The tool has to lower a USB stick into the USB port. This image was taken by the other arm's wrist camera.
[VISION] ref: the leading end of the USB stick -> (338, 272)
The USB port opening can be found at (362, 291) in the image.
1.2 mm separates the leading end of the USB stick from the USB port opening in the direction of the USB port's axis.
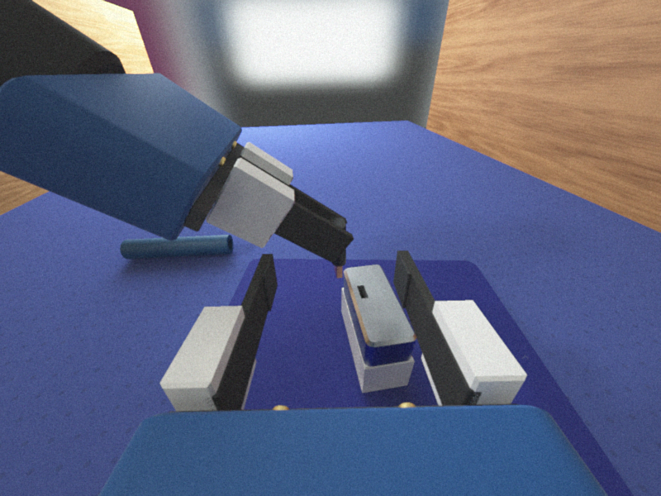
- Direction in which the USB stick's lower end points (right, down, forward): [0.02, 0.82, 0.57]
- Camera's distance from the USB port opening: 18.2 cm
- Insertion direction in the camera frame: [0.02, 0.82, 0.57]
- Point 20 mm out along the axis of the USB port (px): (364, 269)
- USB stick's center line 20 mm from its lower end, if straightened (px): (338, 251)
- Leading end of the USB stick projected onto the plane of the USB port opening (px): (338, 274)
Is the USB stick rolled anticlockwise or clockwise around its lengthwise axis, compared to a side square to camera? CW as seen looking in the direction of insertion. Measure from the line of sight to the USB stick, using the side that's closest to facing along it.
Anticlockwise
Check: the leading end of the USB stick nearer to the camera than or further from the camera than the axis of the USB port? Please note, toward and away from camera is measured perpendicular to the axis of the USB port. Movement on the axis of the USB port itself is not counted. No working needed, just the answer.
Further
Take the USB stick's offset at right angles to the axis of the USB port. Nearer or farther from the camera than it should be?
farther
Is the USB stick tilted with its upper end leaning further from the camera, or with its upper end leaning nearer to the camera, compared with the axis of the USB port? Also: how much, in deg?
0°
